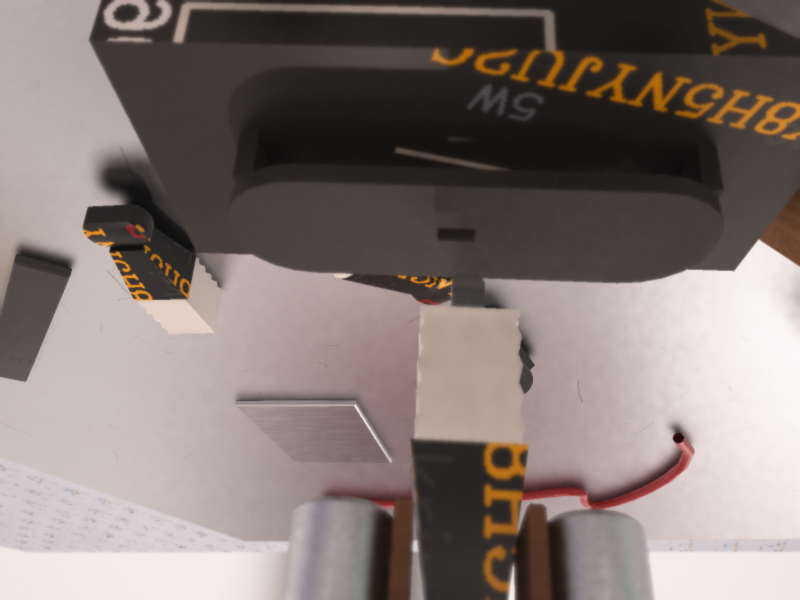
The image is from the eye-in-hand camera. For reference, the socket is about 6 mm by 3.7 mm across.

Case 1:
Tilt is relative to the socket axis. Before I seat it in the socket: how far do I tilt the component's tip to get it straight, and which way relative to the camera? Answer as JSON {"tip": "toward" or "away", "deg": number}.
{"tip": "toward", "deg": 9}
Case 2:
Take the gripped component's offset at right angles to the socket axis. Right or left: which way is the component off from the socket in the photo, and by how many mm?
Right, 2 mm
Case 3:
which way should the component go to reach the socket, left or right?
left
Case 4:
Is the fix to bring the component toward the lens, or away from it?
Toward the lens, 5 mm.
